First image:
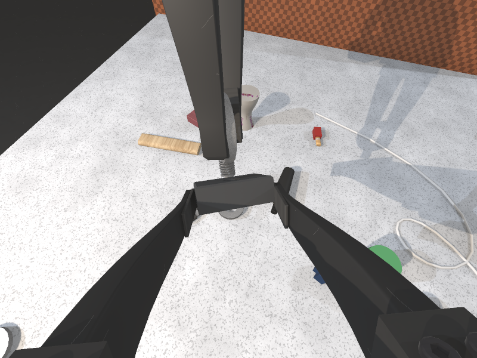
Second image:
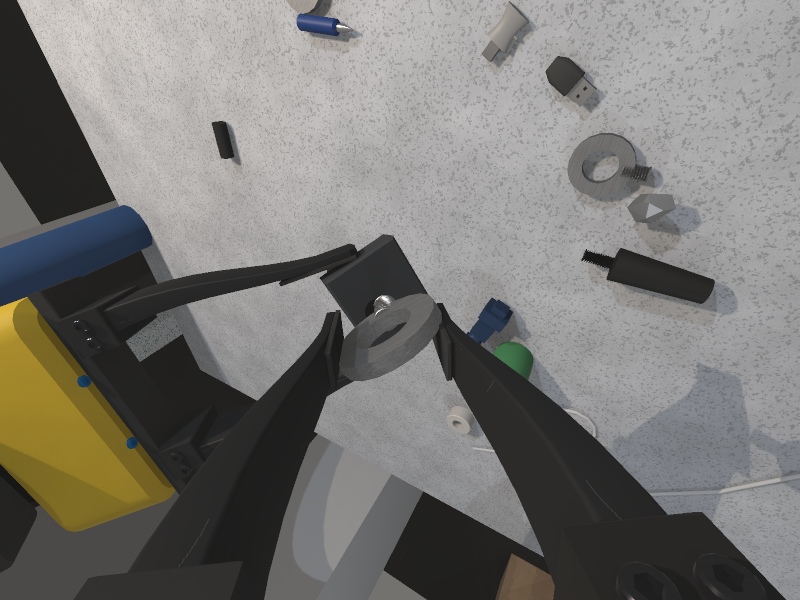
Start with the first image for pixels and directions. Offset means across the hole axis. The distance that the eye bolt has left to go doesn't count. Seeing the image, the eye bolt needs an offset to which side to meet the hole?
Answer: The right

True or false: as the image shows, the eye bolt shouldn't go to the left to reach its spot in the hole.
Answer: True

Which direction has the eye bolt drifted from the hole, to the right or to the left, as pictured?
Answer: It has drifted to the left.

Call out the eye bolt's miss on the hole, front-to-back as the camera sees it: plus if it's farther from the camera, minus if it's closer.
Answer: +3.5 mm

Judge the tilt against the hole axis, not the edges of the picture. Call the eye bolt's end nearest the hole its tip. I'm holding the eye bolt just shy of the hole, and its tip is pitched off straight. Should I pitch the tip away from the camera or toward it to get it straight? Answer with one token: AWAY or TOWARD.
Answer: TOWARD

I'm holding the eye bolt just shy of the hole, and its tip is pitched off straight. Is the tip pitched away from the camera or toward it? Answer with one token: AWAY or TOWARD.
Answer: AWAY
